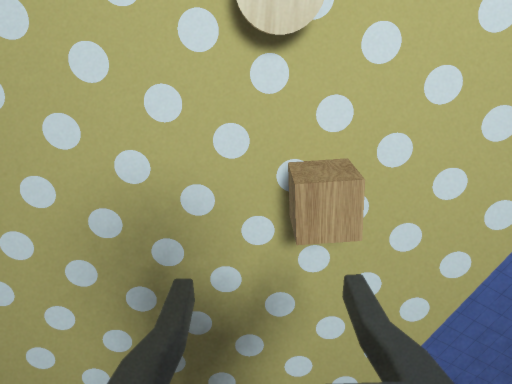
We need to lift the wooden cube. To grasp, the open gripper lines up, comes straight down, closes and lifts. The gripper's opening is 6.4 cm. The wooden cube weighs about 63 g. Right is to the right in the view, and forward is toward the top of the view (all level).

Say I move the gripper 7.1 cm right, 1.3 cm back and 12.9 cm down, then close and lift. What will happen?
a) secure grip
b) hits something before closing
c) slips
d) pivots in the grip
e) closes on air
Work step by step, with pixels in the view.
Open fingertips: (311, 197) and (394, 195)
Their height above the table: 1.9 cm
Way in: a finger hits the wooden cube at (305, 220).
Answer: b

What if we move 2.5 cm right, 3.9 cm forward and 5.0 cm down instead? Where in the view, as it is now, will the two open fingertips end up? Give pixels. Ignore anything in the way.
(250, 166) and (374, 163)

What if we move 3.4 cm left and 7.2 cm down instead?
(153, 216) and (259, 214)

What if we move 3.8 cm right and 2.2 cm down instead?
(279, 261) and (411, 258)

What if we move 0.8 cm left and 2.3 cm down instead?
(184, 260) and (315, 257)

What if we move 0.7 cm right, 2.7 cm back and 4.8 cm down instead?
(220, 276) and (331, 274)

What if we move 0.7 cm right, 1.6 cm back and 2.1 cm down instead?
(215, 291) and (343, 287)

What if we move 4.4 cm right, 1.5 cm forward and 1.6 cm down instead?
(293, 240) and (433, 236)
